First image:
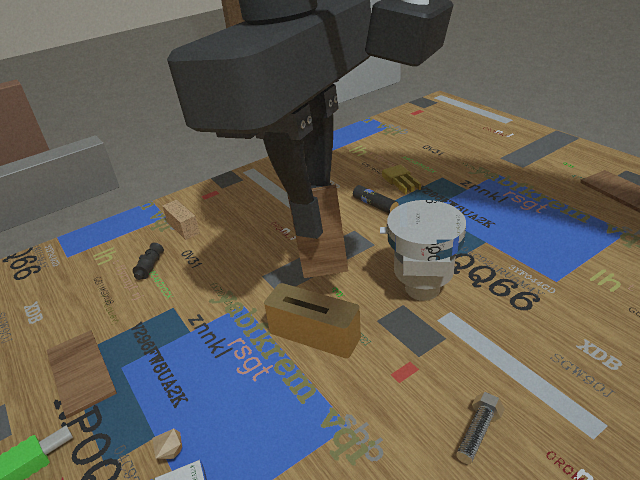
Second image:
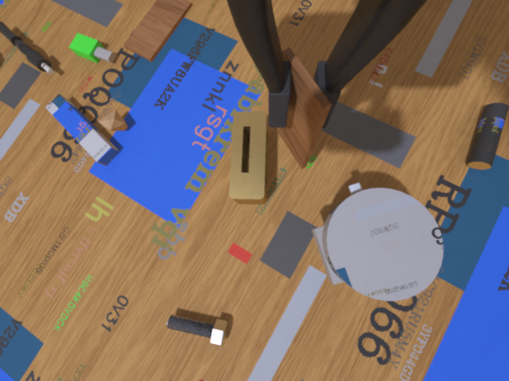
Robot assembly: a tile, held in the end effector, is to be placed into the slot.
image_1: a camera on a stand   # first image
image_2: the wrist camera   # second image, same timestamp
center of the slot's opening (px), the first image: [305, 304]
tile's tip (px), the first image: [326, 273]
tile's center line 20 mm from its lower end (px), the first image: [322, 251]
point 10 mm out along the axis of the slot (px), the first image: [304, 294]
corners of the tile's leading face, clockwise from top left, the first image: [303, 275], [347, 268], [348, 271], [304, 278]
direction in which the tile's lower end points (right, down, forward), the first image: [0.15, 0.84, 0.52]
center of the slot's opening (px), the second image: [245, 149]
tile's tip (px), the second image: [291, 148]
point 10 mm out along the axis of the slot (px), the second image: [244, 144]
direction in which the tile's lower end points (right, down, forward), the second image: [0.06, 0.27, 0.96]
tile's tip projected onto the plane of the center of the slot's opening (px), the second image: [291, 150]
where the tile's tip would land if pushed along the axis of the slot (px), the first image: [326, 277]

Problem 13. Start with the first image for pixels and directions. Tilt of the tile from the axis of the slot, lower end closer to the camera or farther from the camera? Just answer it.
closer

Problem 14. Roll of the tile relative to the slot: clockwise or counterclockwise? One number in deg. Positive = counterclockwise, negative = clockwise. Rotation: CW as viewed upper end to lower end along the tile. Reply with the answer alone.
+30

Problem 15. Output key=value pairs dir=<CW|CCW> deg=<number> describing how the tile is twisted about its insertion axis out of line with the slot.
dir=CCW deg=30

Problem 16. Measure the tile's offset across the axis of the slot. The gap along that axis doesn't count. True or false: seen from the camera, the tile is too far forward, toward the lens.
False

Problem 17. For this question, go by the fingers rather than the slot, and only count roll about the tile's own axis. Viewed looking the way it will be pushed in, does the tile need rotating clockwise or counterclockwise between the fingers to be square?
clockwise

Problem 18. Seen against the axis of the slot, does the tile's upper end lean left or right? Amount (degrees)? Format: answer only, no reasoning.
3 degrees left

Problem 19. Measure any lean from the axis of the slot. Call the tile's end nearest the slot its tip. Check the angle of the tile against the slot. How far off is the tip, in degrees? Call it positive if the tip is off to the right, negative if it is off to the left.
+3°
